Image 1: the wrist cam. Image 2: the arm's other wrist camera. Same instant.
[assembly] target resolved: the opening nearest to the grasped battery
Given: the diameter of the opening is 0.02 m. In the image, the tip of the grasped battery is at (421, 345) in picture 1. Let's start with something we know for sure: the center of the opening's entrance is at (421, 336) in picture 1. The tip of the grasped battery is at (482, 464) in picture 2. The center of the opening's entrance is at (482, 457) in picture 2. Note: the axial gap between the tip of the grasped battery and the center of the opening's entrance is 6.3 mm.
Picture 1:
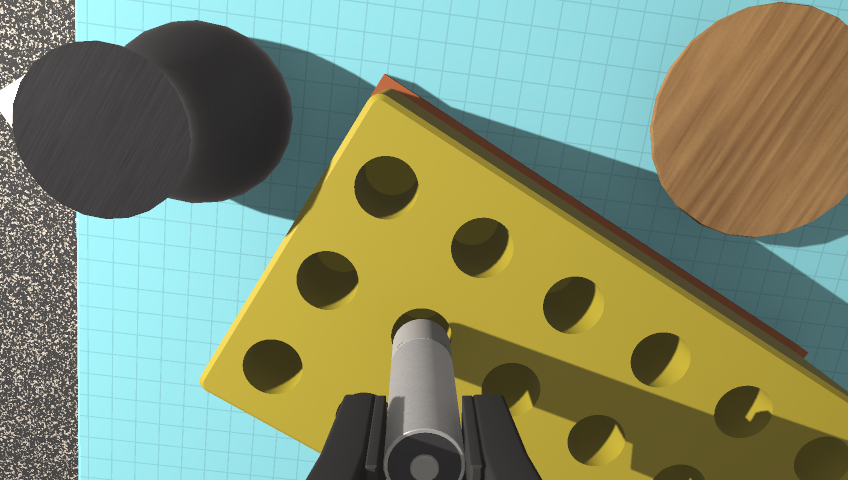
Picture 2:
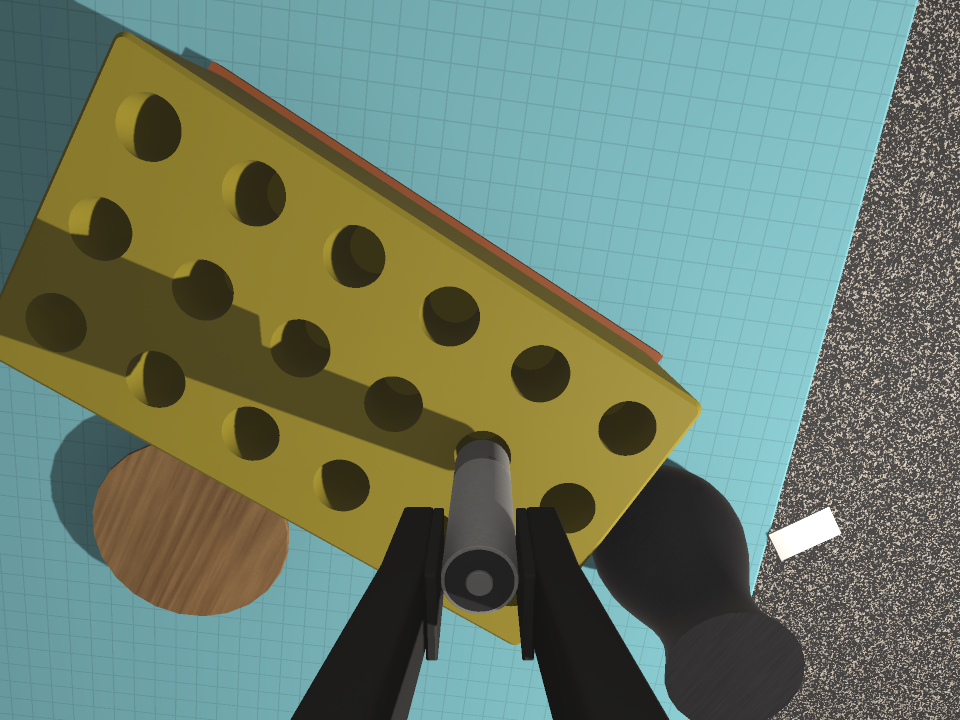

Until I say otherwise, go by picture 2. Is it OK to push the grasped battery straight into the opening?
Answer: Yes. It's lined up and straight, so push it straight in.
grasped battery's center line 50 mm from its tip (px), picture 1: (423, 429)
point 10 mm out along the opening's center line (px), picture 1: (421, 349)
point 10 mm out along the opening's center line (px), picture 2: (482, 470)
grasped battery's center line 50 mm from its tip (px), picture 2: (480, 546)
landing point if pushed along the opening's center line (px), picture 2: (482, 457)
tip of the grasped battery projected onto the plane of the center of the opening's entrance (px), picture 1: (421, 337)
